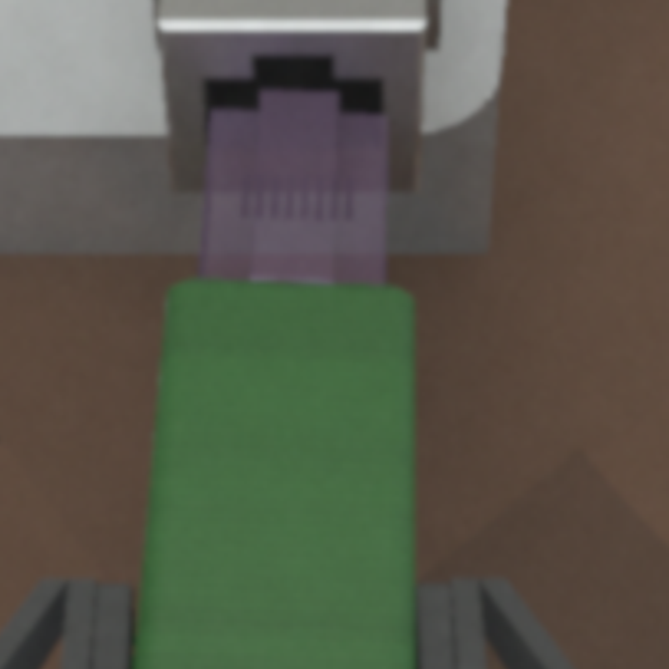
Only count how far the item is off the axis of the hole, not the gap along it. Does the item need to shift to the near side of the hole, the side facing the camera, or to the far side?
near
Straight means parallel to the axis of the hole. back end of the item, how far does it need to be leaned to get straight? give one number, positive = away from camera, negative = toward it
-4°
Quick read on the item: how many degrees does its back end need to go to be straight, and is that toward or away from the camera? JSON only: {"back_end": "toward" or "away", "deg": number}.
{"back_end": "toward", "deg": 4}
